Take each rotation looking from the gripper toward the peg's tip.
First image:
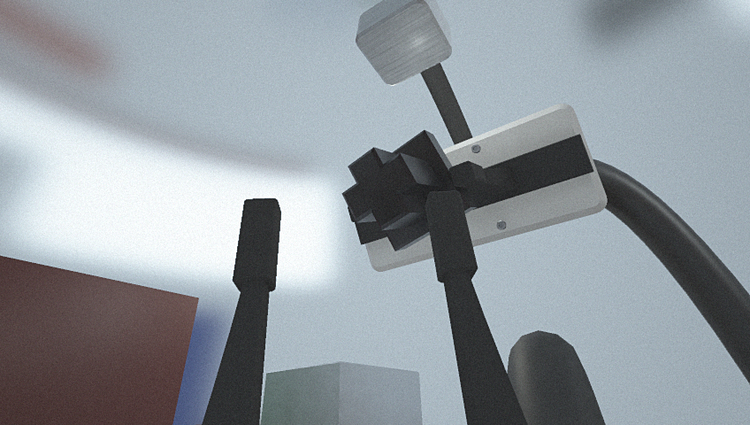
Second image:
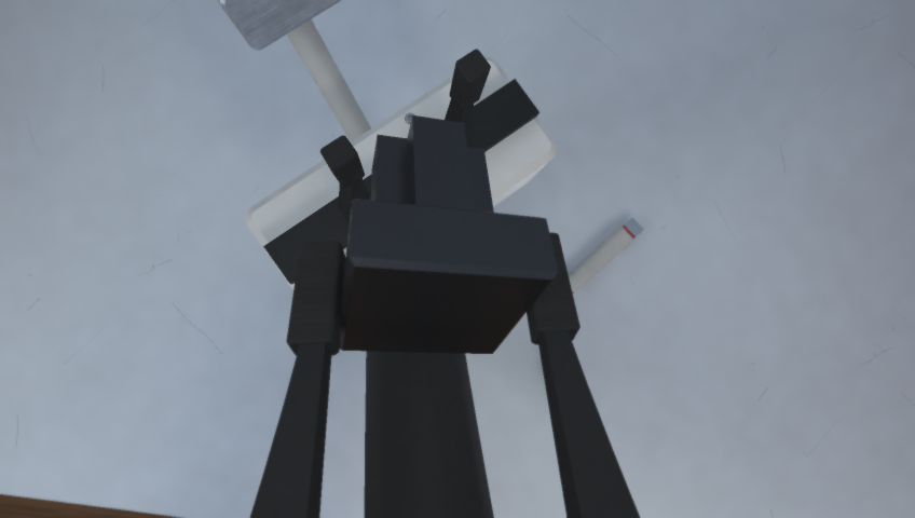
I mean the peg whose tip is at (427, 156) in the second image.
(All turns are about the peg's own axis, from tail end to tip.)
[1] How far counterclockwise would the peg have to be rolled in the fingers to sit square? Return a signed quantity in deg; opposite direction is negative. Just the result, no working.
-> 13
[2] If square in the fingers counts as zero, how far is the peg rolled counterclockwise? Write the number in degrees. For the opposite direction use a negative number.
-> -13
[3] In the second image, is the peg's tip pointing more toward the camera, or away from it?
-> Away
